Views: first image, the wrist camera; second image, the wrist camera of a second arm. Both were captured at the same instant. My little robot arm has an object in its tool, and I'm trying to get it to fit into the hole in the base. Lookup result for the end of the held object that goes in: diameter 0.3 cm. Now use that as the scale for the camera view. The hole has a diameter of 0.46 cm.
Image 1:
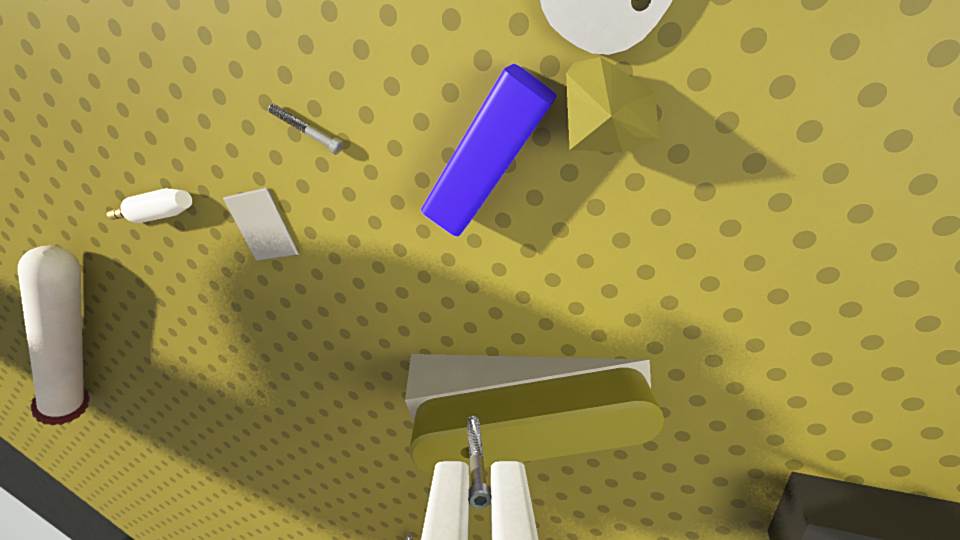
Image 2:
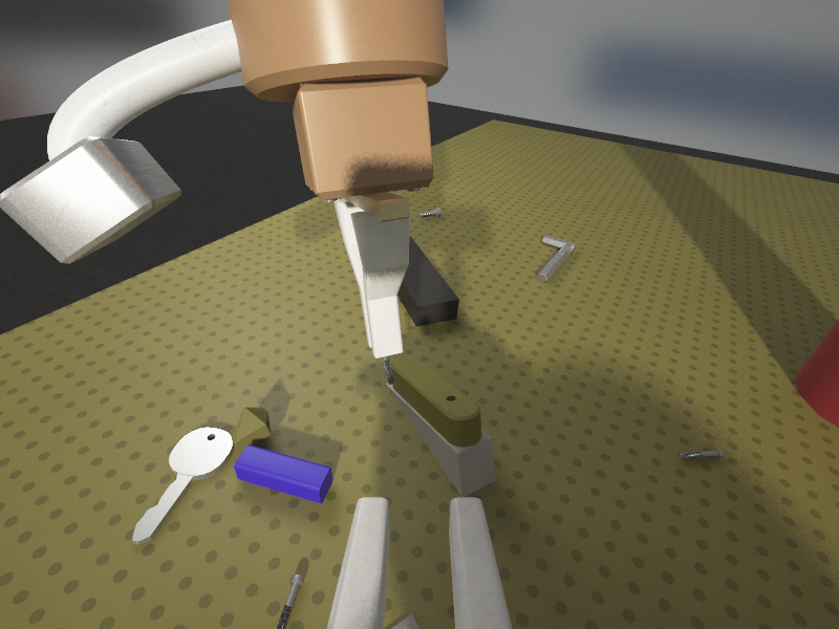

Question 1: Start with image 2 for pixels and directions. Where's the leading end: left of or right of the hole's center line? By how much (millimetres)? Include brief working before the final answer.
Leading end at (391,383), hole at (451,398)
Gap along the axis ≈ 14.8 mm
Pushed straight in, it lands at (395,410)
Its miss has a component of 56.9 px left
Scale that way ≈ 2.12 px/mm
Offset = 56.9 / 2.12 = 26.8 mm
Answer: Left, 26.8 mm
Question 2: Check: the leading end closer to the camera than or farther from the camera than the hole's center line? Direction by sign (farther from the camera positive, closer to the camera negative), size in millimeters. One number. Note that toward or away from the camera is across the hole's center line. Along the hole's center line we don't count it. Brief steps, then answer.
Image 2: leading end at (391,383), hole at (451,398)
Image 1: leading end at (472,420), hole at (468,452)
Let g be the gap along the axis, d the offset away from image 2's camera, and s the offset to the right in image 2
s ≈ -26.8 mm
In image 2 it looks 8.6 mm out along the axis: 0.84 g + 0.54 d + 0.04 s = 8.6
In image 1 it looks 0.9 mm across the axis (right is positive): 0.98 d - 0.22 s = 0.9
Solving: g = 14.8 mm, d = -5.1 mm
Answer: -5.1
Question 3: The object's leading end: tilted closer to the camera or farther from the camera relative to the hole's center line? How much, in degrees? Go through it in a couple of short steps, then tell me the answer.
Leading end at (391,383)
10 mm back along its center line: (386,363)
If it were straight, that would be at (388,363)
The difference has a component of 0.6 px farther from the camera
At about 1.05 px/mm, that's 0.6 / 1.05 = 0.6 mm
Its tail end leans asin(0.6 / 10) = 3° that way, so its leading end points closer to the camera
Answer: Closer, 3°
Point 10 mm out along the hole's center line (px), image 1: (467,482)
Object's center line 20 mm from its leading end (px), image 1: (479,489)
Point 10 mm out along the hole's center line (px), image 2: (449,380)
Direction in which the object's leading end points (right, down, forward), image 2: [0.20, 0.93, 0.31]
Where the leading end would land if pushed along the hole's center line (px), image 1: (473,379)
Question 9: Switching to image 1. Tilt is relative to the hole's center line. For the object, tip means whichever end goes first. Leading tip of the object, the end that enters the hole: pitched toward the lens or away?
Away
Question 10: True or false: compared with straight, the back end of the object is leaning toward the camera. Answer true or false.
true
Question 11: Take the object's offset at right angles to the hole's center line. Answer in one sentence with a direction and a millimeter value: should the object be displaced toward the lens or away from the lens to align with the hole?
It should be displaced 27.3 mm away from the lens.
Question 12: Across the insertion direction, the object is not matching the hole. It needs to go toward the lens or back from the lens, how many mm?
Back from the lens, 27.3 mm.
